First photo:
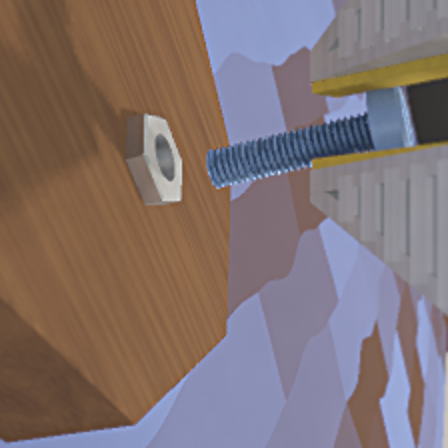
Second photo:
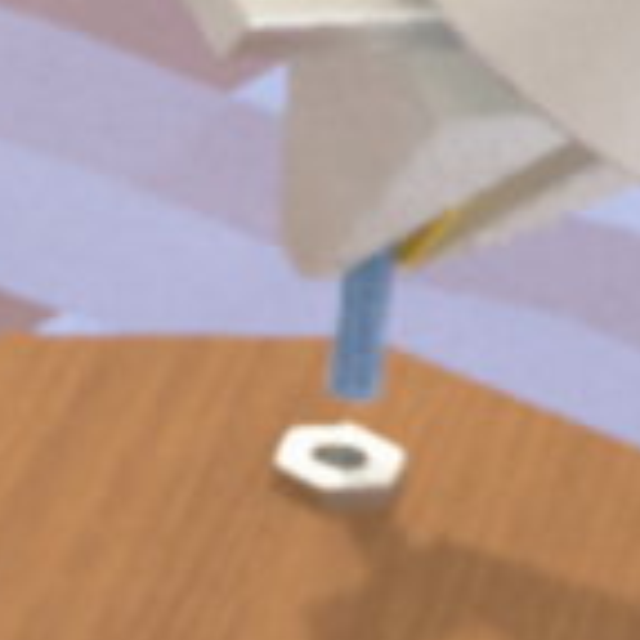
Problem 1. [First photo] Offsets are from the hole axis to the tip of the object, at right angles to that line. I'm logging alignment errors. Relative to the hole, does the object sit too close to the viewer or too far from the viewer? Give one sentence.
It sits too far from the viewer.

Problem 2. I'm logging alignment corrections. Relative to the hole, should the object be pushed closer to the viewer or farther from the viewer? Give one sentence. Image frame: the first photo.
It should be pushed closer to the viewer.

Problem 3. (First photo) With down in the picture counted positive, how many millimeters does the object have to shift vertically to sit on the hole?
-3.4 mm
